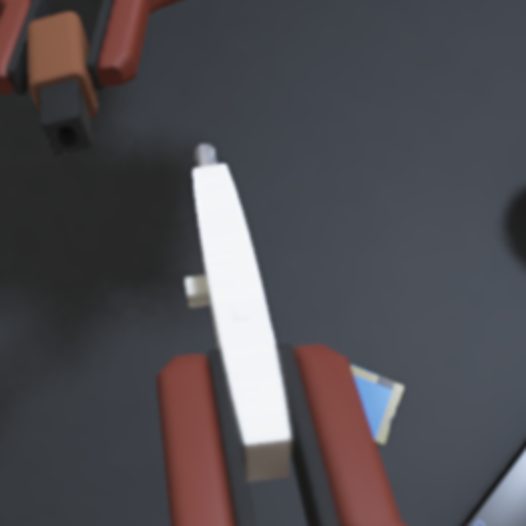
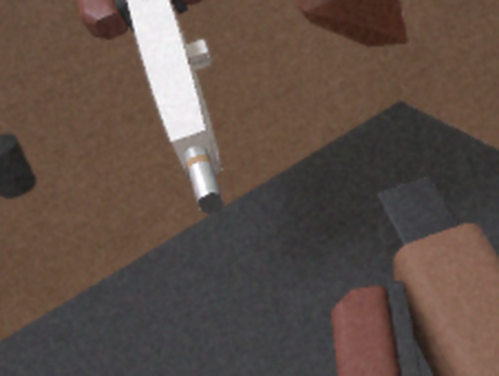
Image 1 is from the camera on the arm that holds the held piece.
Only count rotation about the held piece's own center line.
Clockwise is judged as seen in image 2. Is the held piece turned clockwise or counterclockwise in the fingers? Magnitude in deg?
5° clockwise

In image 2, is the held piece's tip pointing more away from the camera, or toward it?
toward
